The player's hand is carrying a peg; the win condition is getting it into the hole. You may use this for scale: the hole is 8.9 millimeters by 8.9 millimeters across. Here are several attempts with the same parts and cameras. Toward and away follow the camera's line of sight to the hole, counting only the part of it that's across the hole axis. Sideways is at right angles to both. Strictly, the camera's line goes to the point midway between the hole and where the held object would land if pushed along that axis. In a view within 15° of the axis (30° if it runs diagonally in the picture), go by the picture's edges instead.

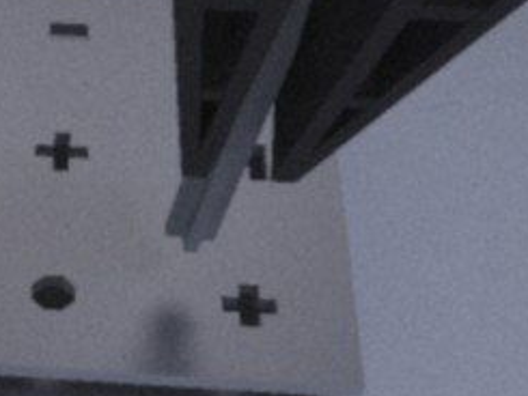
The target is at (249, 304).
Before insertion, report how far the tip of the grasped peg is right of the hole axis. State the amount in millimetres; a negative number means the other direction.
-12.2

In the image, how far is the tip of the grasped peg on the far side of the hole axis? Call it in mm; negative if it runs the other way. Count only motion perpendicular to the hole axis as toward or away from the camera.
1.8
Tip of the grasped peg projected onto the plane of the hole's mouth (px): (179, 278)

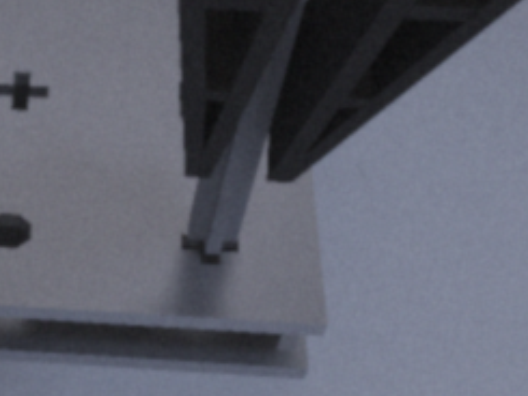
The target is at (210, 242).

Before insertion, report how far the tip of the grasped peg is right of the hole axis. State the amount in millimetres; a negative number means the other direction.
0.0

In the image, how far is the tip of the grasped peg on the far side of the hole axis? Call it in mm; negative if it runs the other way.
0.0

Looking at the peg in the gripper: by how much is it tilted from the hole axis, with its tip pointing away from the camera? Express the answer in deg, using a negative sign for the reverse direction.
0
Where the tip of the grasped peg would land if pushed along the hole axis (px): (210, 242)

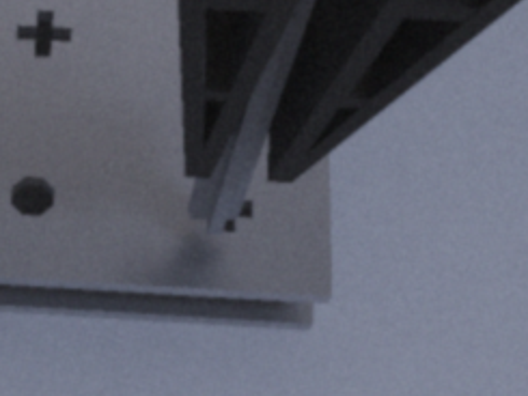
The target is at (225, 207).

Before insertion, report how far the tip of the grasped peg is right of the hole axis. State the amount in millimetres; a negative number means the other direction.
-1.6

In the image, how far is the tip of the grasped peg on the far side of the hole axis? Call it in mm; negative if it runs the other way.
-5.6

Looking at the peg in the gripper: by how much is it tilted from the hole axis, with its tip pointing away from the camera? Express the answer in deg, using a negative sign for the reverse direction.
-4
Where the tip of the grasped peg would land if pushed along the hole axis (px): (205, 232)

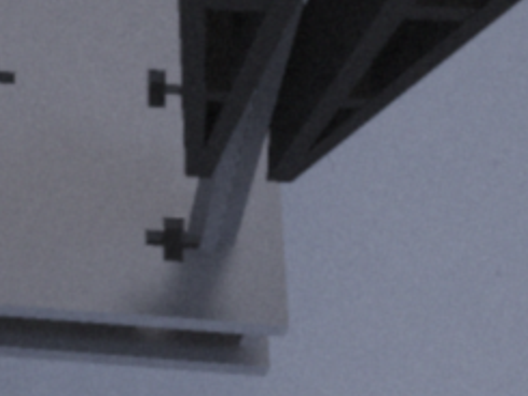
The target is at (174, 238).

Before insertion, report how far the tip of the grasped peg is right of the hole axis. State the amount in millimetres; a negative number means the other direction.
5.5

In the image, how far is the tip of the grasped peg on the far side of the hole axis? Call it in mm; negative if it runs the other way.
2.3

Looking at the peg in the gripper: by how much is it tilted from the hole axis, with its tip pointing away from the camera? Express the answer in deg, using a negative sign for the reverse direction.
-2
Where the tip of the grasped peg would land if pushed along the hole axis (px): (211, 236)

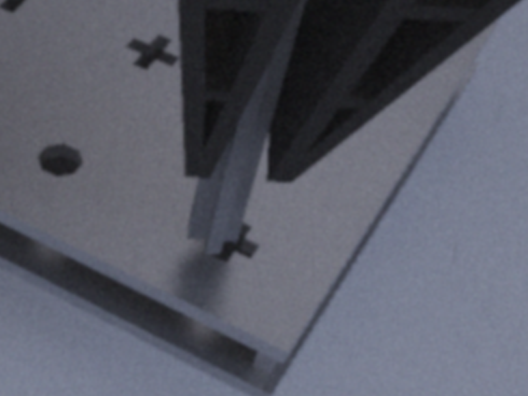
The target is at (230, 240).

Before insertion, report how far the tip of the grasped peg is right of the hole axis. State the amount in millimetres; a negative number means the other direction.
-3.0

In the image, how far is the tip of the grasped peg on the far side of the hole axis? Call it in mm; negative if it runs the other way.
-2.9

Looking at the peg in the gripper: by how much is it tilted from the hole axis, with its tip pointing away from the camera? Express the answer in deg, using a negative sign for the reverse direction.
0
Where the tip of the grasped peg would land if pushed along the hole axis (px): (208, 249)

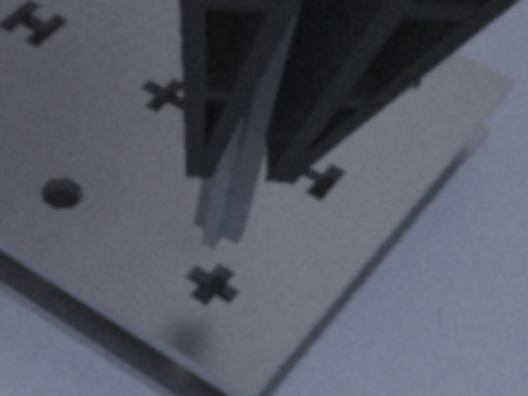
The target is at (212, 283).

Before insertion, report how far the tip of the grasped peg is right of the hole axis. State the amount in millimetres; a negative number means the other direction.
-1.3

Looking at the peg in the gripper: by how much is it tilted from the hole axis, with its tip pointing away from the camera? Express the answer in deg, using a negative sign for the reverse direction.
3
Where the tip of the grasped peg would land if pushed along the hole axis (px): (204, 283)

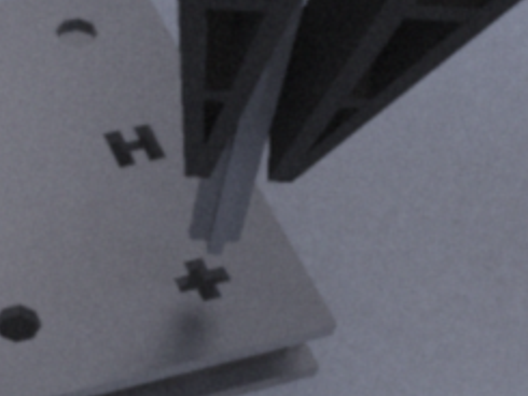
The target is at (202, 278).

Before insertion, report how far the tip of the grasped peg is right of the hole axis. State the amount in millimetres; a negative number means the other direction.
0.1

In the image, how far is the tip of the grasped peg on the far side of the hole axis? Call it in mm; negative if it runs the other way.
-0.2

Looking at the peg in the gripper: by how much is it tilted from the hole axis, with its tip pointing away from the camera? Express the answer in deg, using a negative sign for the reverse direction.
0
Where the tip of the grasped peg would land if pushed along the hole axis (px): (202, 279)

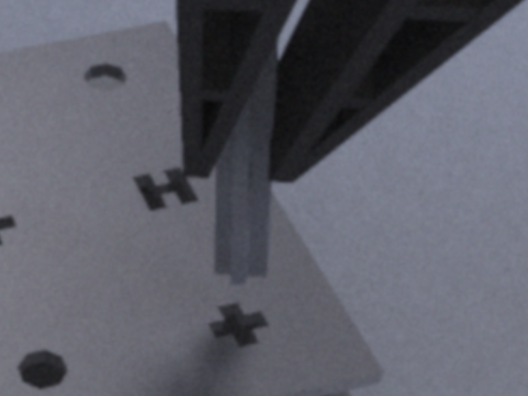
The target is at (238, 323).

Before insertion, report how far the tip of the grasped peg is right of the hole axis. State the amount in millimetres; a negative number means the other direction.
-1.4

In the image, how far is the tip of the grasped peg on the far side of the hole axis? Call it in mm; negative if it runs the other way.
2.7

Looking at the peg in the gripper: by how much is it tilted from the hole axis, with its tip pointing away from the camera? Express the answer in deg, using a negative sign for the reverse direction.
-15
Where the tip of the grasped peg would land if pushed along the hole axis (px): (232, 309)
